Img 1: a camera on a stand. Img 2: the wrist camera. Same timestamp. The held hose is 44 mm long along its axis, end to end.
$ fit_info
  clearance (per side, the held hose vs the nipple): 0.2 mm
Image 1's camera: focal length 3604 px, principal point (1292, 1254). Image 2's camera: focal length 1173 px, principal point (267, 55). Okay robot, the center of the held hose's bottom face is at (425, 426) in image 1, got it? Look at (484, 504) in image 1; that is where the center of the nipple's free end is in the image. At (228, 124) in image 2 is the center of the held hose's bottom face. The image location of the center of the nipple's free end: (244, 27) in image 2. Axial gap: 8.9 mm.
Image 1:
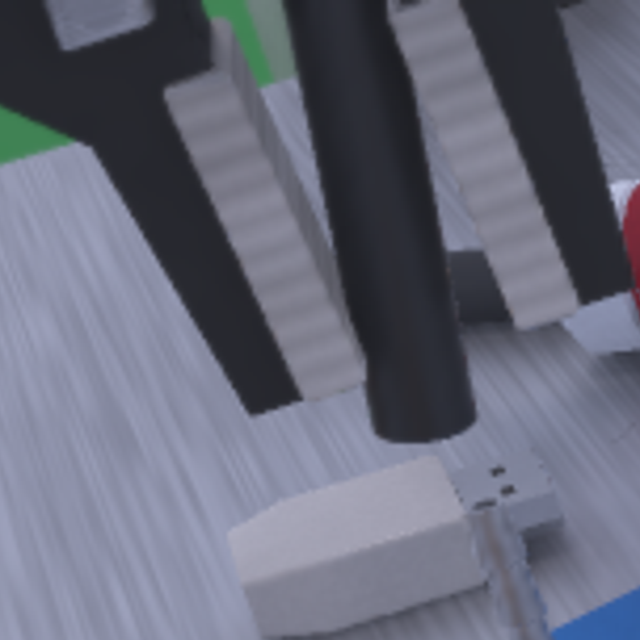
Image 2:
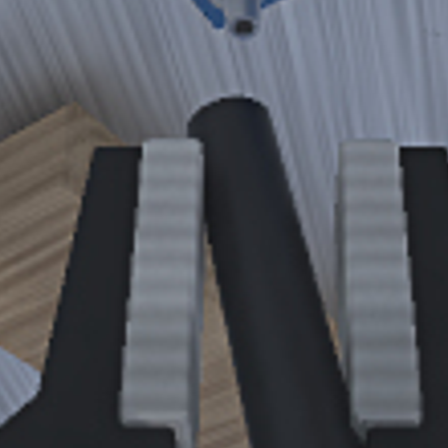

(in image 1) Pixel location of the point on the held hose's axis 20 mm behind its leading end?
(374, 174)

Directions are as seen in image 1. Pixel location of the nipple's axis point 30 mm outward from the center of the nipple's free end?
(361, 143)

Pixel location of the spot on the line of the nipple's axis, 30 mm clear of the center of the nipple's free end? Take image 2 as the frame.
(264, 278)

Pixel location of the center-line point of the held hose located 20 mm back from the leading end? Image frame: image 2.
(270, 298)

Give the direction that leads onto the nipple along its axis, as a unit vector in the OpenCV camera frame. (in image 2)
[-0.07, -0.68, 0.73]

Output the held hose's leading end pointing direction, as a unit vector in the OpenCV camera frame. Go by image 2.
[-0.20, -0.68, 0.71]

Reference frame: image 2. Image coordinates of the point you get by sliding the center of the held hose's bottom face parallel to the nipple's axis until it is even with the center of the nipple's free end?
(225, 60)

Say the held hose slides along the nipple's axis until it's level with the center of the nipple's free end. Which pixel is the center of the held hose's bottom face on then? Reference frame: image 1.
(461, 529)

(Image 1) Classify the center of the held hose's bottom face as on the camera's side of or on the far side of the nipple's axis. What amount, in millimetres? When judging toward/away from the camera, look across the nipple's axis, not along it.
4 mm to the camera's side

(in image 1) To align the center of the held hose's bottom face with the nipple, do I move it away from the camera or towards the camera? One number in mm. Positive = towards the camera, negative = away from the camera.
-4

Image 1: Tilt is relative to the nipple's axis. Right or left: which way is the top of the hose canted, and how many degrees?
Right, 7 degrees

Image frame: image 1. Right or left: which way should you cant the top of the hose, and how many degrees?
Left, 7 degrees

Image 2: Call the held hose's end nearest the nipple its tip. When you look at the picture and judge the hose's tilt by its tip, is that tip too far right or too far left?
The tip is too far left.

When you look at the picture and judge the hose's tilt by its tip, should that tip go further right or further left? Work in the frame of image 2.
The tip should go further right.
